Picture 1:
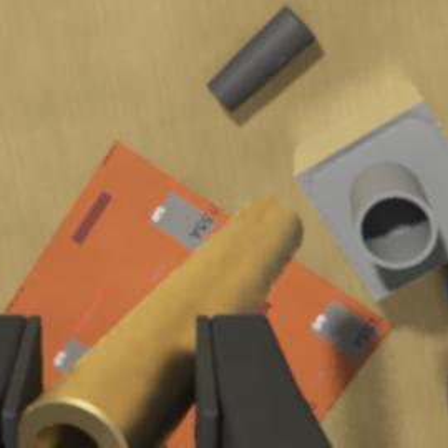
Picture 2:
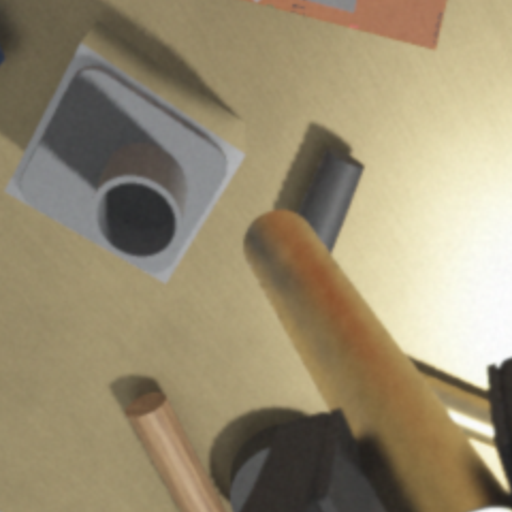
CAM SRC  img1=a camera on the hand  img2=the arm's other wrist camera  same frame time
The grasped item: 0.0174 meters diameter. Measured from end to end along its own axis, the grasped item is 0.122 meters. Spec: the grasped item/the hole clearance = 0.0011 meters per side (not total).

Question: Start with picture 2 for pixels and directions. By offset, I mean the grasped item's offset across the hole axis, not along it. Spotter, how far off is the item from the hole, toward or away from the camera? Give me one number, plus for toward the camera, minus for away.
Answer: +10.0 mm
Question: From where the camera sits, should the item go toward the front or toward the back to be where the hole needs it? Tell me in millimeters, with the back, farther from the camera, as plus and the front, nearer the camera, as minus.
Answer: +10.0 mm
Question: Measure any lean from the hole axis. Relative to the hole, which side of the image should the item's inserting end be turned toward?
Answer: Right
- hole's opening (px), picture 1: (395, 230)
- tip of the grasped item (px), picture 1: (269, 230)
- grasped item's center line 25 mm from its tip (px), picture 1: (246, 257)
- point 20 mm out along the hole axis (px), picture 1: (403, 256)
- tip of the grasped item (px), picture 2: (279, 246)
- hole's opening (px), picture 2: (136, 220)
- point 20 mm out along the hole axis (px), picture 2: (130, 248)
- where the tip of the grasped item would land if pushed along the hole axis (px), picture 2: (275, 204)
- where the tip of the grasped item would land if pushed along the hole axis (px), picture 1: (273, 193)
